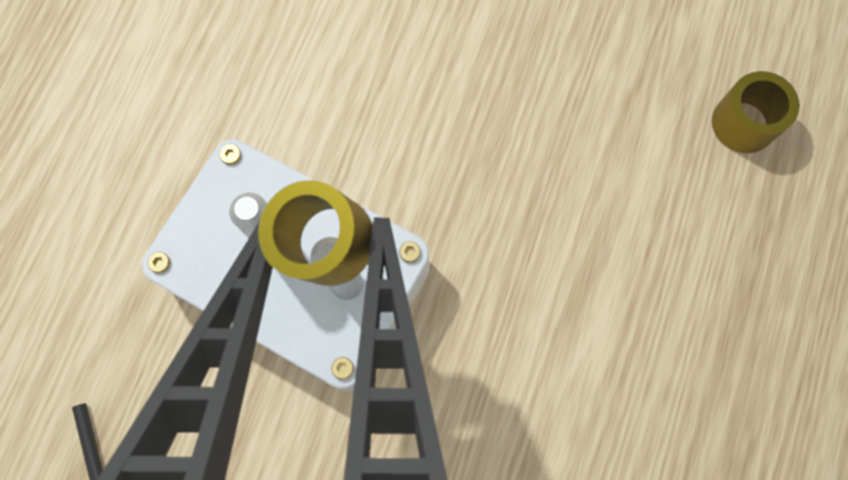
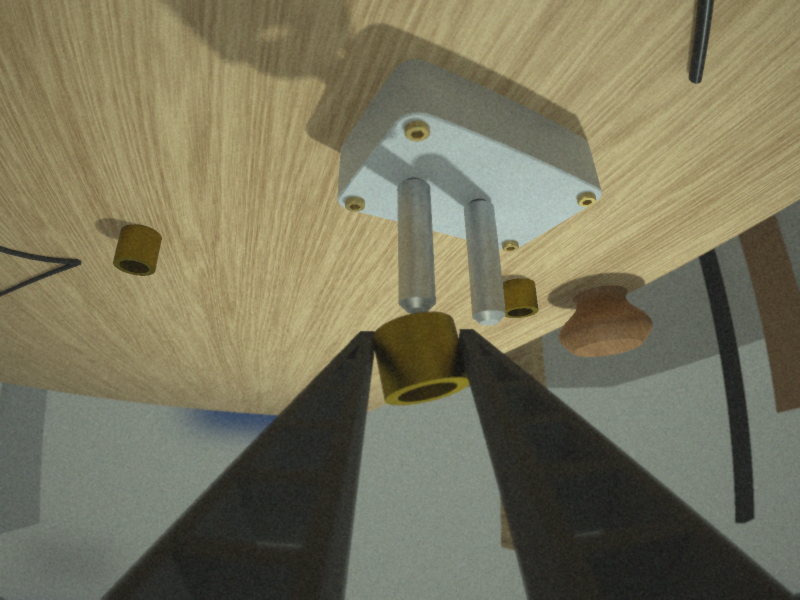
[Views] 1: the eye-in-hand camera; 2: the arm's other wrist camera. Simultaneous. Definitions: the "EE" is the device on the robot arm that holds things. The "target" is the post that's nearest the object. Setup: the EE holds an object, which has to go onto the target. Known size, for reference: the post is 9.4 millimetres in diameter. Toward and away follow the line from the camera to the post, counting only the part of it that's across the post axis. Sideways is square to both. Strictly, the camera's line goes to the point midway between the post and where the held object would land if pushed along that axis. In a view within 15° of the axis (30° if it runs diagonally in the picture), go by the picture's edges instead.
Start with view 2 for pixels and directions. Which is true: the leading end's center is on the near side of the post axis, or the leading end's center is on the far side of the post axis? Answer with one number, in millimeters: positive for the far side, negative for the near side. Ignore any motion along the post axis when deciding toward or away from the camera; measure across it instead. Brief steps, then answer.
View 2: leading end at (413, 329), post at (417, 311)
View 1: leading end at (331, 240), post at (328, 253)
Let g be the gap along the axis, d the offset away from view 2's camera, and s the offset to the right in view 2
s ≈ -1.2 mm
In view 2 it looks 4.7 mm out along the axis: 0.95 g + 0.32 d = 4.7
In view 1 it looks 2.2 mm out along the axis: 0.27 g + 0.83 d + 0.49 s = 2.2
Solving: g = 4.3 mm, d = 2.0 mm
Answer: 2.0
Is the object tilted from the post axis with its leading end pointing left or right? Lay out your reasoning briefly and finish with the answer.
Leading end at (413, 329)
10 mm back along its center line: (421, 367)
If it were straight, that would be at (413, 368)
The difference has a component of 7.9 px right
At about 4.1 px/mm, that's 7.9 / 4.1 = 1.9 mm
Its back end leans asin(1.9 / 10) = 11° that way, so its leading end points left
Answer: left
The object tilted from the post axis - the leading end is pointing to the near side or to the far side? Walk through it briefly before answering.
Leading end at (413, 329)
10 mm back along its center line: (421, 367)
If it were straight, that would be at (413, 368)
The difference has a component of 0.8 px to the near side
At about 0.82 px/mm, that's 0.8 / 0.82 = 1.0 mm
Its back end leans asin(1.0 / 10) = 6° that way, so its leading end points to the far side
Answer: far side
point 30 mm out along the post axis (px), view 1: (307, 218)
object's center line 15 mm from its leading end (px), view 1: (308, 230)
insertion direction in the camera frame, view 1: [0.02, 0.25, 0.97]
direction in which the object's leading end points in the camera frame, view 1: [0.21, 0.15, 0.97]
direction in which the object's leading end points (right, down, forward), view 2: [-0.20, -0.88, 0.43]
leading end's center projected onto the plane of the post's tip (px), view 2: (412, 313)
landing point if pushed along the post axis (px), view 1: (334, 245)
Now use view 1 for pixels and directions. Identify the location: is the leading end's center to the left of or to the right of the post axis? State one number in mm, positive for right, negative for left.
2.1
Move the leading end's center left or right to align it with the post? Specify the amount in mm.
left, 2.1 mm
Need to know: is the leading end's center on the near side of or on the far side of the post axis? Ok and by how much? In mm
far side, 1.2 mm
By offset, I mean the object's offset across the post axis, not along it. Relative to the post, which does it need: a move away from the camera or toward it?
toward
